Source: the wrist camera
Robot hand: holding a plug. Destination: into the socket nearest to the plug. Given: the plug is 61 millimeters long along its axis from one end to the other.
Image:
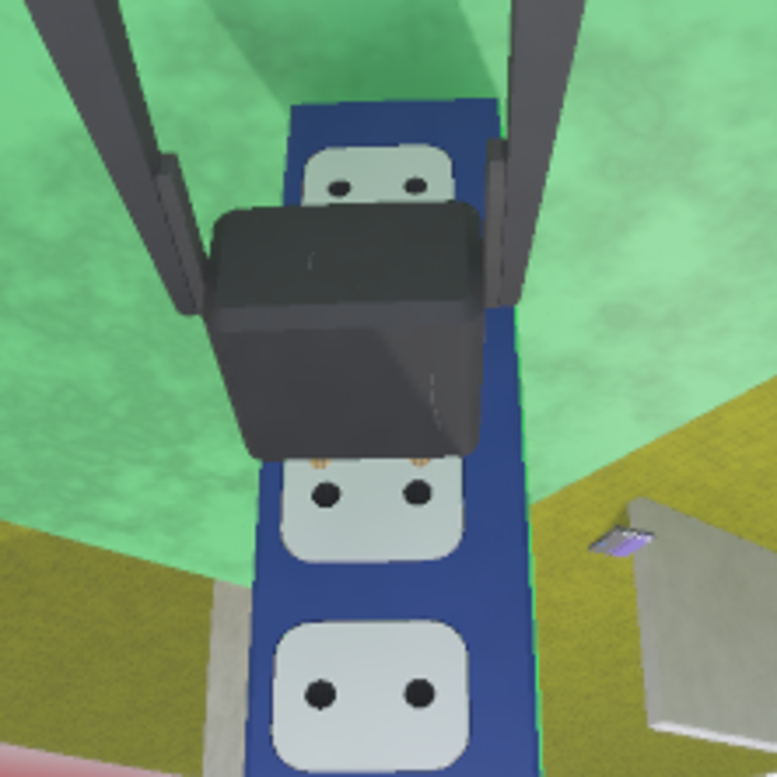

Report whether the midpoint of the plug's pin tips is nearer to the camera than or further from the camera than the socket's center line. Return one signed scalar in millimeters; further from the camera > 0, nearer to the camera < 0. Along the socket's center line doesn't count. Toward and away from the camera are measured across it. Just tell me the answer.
-2.4
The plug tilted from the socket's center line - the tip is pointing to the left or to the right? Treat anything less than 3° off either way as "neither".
neither
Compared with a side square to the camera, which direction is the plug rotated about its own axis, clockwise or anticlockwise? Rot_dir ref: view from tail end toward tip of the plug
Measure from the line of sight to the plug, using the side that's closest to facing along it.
clockwise
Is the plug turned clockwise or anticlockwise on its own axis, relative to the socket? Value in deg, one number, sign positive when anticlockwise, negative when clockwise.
0
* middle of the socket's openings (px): [371, 493]
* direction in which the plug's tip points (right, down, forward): [0.02, 0.43, 0.90]
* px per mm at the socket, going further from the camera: 4.3
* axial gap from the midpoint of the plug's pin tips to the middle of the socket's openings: 19.0 mm
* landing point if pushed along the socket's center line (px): [376, 503]
